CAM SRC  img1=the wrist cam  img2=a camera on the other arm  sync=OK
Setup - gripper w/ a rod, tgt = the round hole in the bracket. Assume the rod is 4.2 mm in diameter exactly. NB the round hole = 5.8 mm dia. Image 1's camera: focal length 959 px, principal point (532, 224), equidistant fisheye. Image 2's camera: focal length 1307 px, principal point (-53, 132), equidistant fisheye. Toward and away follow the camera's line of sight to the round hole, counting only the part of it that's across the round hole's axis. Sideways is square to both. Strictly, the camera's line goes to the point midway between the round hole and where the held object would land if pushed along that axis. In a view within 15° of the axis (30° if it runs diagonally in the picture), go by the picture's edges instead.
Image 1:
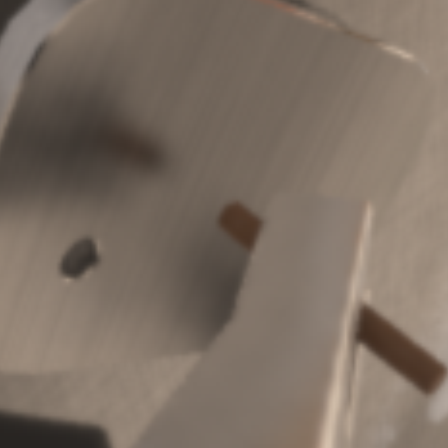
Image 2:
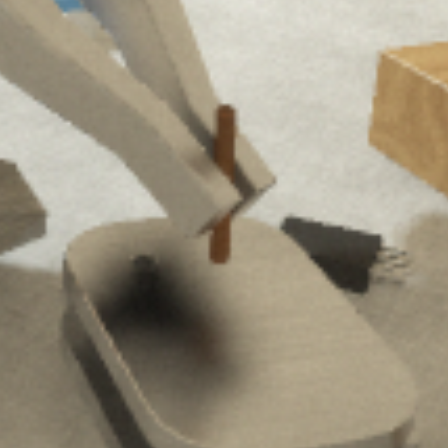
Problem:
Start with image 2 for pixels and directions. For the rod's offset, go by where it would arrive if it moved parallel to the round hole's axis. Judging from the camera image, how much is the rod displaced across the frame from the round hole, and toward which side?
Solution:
16.2 mm toward the right

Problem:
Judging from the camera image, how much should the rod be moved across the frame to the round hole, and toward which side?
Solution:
16.2 mm toward the left

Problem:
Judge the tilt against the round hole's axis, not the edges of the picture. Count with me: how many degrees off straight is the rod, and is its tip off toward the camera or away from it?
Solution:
4.7 degrees, away from the camera.

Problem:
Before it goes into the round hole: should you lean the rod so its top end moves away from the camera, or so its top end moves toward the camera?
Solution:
away

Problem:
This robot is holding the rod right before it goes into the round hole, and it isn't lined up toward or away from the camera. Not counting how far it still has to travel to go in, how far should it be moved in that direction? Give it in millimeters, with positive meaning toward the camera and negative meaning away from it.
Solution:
-9.6 mm

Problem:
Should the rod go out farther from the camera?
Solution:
Yes

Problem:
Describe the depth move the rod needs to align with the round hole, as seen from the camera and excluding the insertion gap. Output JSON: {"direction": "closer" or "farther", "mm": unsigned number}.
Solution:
{"direction": "farther", "mm": 9.6}

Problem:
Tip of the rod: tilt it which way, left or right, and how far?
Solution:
2.8° to the left

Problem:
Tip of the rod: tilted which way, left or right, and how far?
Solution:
2.8° to the right

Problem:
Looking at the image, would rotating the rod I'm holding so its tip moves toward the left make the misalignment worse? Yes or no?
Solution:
No
